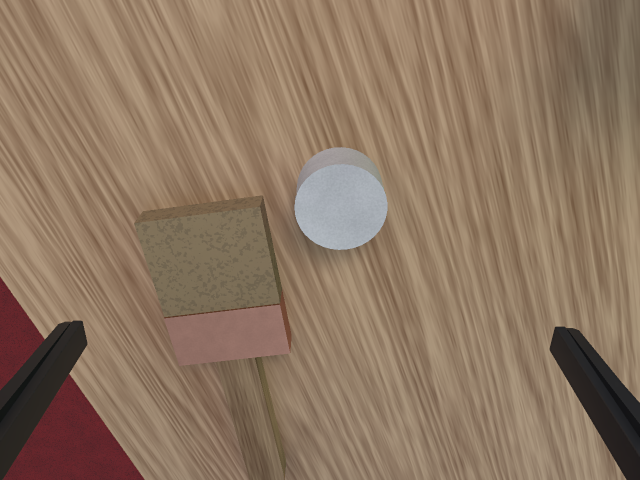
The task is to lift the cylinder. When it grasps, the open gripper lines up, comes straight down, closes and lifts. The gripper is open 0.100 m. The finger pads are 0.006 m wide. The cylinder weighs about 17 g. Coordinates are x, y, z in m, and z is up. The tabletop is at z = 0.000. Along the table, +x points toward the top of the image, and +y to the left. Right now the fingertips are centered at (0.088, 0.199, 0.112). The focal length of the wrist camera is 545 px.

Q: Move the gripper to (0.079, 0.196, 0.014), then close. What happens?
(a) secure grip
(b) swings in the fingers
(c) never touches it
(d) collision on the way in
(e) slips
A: a
